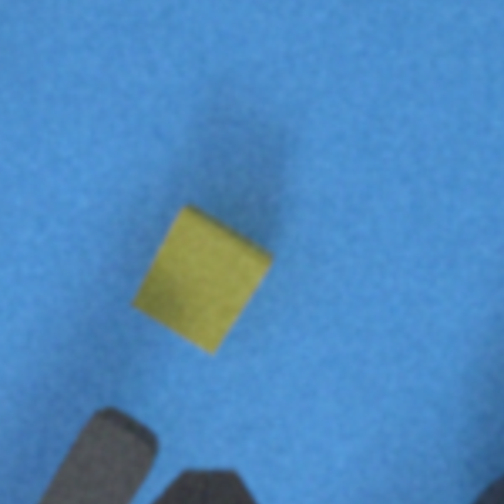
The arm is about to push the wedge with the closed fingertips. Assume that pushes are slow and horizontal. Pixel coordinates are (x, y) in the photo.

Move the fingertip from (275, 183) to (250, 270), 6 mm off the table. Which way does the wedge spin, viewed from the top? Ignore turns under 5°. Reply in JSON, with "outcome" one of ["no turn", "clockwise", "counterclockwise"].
{"outcome": "clockwise"}
